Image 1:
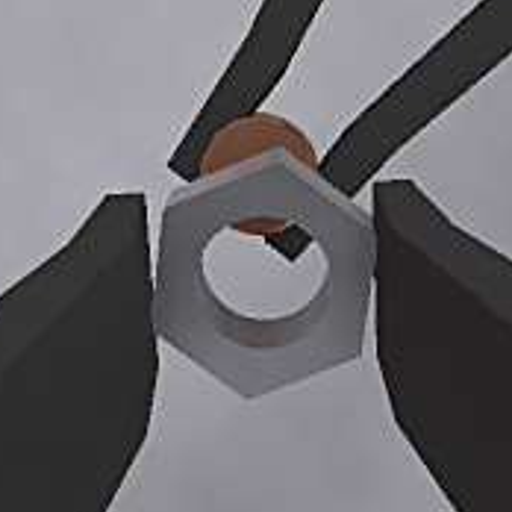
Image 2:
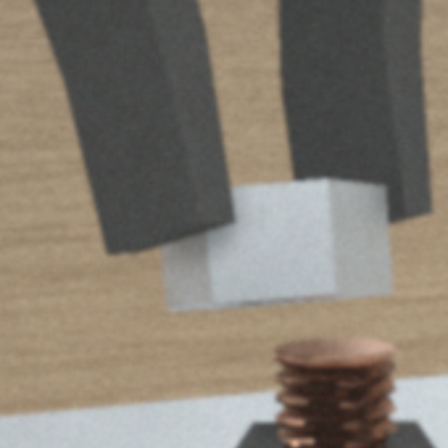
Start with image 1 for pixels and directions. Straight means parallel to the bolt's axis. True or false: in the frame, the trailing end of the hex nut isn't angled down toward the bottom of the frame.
False

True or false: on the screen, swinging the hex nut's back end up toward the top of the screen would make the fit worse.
False

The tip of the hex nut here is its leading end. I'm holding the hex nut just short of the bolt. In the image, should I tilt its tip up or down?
Down

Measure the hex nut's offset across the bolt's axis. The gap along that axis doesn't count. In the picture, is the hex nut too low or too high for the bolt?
It's too low in the picture.

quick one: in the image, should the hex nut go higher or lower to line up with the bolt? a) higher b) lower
a

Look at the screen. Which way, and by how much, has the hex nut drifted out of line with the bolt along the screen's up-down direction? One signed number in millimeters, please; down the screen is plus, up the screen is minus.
+11 mm

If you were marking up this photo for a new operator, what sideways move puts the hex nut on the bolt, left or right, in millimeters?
Left, 1 mm

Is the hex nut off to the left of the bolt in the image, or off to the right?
It's off to the right.
